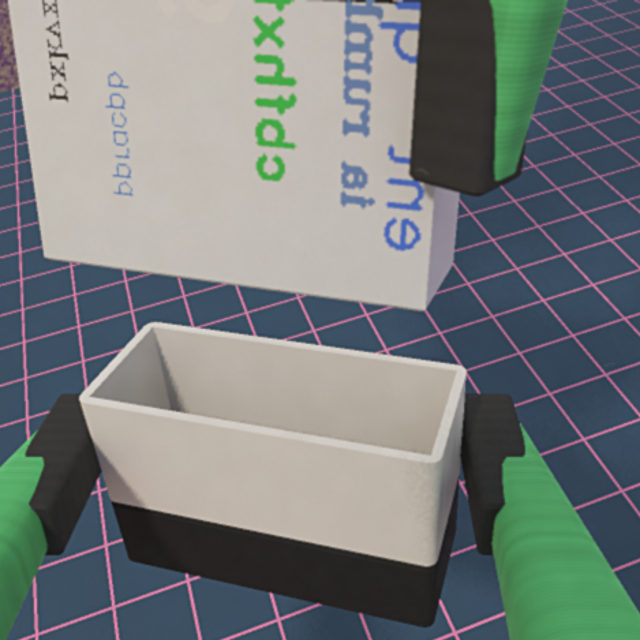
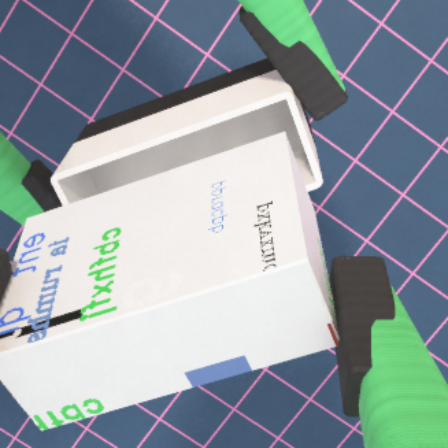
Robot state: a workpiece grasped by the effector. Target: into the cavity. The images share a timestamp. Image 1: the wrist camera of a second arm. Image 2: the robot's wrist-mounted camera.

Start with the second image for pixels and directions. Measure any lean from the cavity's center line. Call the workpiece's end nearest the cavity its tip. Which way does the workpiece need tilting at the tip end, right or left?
Right
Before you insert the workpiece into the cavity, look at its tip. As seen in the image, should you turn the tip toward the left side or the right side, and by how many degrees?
The right side, 6 degrees
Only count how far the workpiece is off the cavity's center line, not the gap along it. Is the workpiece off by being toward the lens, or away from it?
Toward the lens, 2.1 mm.
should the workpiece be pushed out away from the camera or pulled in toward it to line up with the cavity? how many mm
pushed out away from the camera, 2.1 mm
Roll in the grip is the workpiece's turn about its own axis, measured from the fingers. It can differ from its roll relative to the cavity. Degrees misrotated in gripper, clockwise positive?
-21°
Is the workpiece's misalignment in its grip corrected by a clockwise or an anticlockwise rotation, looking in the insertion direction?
Clockwise
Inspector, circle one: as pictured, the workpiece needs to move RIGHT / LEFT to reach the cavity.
Right
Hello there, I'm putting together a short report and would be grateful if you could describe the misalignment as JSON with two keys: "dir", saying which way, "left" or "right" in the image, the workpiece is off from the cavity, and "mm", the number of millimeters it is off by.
{"dir": "left", "mm": 1.4}
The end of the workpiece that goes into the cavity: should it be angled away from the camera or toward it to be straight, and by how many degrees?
Away from the camera, 10°
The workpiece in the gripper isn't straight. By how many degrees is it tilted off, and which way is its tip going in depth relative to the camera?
10°, tip toward the camera
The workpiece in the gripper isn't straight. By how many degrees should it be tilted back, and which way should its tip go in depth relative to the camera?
10°, tip away from the camera
